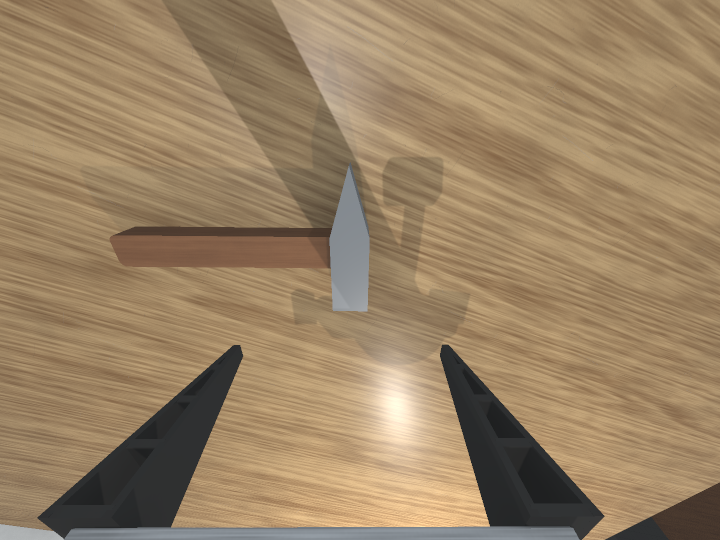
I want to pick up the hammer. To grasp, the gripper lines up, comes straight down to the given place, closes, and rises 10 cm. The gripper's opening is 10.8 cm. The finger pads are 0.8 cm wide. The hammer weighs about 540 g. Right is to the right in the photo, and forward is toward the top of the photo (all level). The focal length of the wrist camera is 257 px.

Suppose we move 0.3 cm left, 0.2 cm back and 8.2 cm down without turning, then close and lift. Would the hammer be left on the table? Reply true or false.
false

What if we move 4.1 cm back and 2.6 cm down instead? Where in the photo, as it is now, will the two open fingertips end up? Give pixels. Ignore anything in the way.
[268, 367] and [422, 367]

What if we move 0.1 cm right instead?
[242, 350] and [441, 350]

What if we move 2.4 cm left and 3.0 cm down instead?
[222, 316] and [390, 316]

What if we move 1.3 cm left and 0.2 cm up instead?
[216, 352] and [417, 352]

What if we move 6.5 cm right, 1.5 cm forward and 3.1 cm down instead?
[361, 296] and [534, 296]

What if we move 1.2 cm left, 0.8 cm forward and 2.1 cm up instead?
[194, 371] and [430, 370]

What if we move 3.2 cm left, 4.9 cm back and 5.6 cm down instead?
[243, 345] and [374, 345]

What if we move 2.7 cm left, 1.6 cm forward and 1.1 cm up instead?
[169, 342] and [395, 341]
